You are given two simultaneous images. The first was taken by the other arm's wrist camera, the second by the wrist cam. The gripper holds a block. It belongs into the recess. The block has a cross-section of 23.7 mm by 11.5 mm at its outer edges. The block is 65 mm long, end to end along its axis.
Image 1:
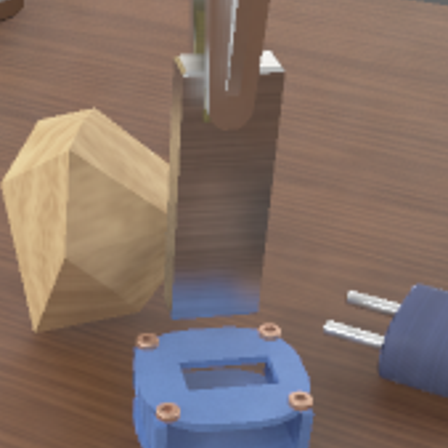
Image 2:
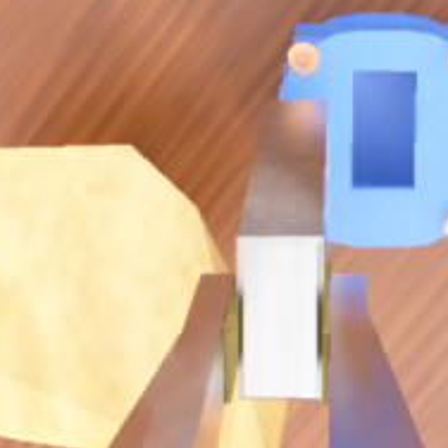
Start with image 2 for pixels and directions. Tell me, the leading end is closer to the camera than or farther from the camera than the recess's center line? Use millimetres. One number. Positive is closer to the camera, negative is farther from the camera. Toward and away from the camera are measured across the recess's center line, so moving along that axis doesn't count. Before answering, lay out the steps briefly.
Image 2: leading end at [297, 157], recess at [383, 130]
Image 1: leading end at [210, 307], recess at [229, 372]
Let g be the gap along the axis, d the offset away from image 2's camera, and s the offset to the right in image 2
s ≈ -17.0 mm
In image 2 it looks 3.0 mm out along the axis: 0.32 g + 0.94 d + 0.12 s = 3.0
In image 1 it looks 17.2 mm out along the axis: 0.82 g - 0.17 d - 0.55 s = 17.2
Solving: g = 10.0 mm, d = 2.0 mm
=> -2.0
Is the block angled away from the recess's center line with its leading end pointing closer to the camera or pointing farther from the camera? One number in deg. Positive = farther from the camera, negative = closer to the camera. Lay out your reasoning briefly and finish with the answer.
If it were straight, the block would be seen about 20° from end-on
It's seen about 20° from end-on
Its tail end leans 20 - 20 = 0°
=> 0
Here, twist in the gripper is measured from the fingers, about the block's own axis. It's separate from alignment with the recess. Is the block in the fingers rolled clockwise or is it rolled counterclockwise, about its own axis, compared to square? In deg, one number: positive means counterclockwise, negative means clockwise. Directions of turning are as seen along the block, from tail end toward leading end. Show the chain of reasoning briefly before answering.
Across its leading end, its midline runs from [272, 157] to [322, 157]
Square in the fingers, that would run from [272, 157] to [322, 157]
So it's rolled about 0°
=> 0
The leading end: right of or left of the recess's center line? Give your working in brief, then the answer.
Leading end at [297, 157], recess at [383, 130]
Gap along the axis ≈ 10.0 mm
Pushed straight in, it lands at [299, 140]
Its miss has a component of 84.4 px left
Scale that way ≈ 4.96 px/mm
Offset = 84.4 / 4.96 = 17.0 mm
=> Left
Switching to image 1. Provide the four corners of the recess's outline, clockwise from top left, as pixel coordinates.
[178, 362], [268, 355], [280, 383], [187, 390]
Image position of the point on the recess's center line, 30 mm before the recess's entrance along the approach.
[238, 273]
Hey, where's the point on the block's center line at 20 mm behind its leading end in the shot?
[215, 240]
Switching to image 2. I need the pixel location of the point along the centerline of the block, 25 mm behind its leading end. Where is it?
[292, 207]
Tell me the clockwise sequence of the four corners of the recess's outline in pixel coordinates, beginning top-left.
[352, 70], [416, 71], [414, 189], [351, 189]
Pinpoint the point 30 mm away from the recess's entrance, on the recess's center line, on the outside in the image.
[391, 185]
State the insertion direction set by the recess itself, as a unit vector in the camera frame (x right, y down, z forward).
[0.02, -0.20, 0.98]
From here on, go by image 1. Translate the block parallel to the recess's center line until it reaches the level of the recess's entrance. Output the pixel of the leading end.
[207, 338]
